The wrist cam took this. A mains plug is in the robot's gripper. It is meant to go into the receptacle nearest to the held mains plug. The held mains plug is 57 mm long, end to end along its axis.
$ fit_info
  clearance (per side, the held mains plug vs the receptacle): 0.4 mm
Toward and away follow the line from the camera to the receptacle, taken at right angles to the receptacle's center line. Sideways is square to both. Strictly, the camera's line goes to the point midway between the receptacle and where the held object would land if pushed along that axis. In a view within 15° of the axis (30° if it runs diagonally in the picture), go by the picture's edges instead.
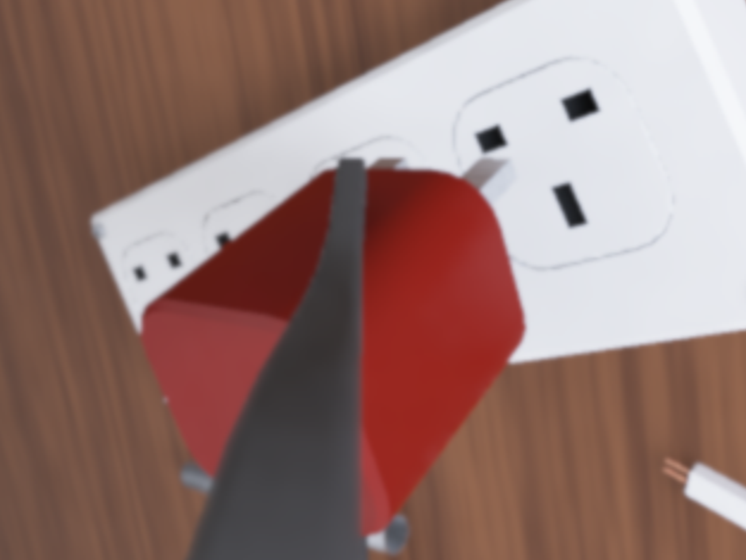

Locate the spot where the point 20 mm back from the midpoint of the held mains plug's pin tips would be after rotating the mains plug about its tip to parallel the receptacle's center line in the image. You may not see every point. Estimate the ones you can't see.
[388, 254]

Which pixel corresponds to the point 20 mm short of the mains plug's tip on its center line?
[399, 273]

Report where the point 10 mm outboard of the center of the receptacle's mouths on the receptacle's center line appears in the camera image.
[525, 186]

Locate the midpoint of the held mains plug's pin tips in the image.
[459, 212]

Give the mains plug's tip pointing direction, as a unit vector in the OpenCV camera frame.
[0.55, -0.42, 0.72]

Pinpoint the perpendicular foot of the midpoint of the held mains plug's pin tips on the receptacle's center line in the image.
[497, 203]

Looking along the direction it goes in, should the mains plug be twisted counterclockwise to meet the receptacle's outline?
Yes.

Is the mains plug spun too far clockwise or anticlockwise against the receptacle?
clockwise

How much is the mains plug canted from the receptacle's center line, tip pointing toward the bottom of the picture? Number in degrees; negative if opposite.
-10.1

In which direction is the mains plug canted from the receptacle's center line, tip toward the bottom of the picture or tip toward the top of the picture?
Up

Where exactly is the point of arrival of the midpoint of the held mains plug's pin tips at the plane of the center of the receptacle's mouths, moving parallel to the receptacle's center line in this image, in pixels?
[517, 179]

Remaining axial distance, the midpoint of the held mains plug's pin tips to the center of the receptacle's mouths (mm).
19.4 mm

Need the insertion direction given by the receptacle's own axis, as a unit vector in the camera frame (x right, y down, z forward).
[0.64, -0.27, 0.72]

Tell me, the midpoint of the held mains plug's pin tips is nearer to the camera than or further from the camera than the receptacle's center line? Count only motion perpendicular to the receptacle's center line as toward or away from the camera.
Further

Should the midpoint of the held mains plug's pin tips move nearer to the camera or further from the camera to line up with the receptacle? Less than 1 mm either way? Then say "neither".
Nearer
